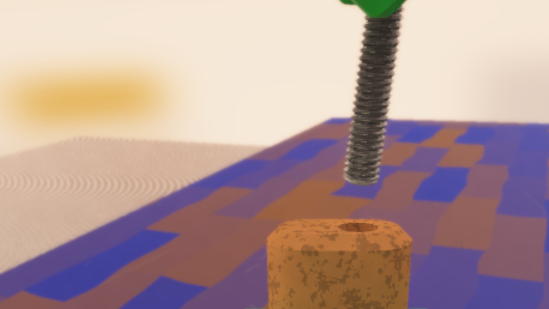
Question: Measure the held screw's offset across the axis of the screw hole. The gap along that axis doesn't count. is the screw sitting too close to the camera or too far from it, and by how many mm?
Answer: too far from the camera, 1.4 mm

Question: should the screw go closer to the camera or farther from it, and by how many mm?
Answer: closer to the camera, 1.4 mm

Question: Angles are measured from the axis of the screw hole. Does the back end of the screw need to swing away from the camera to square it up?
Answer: Yes

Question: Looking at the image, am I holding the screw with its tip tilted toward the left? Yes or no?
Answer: Yes

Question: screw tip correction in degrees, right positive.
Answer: 6
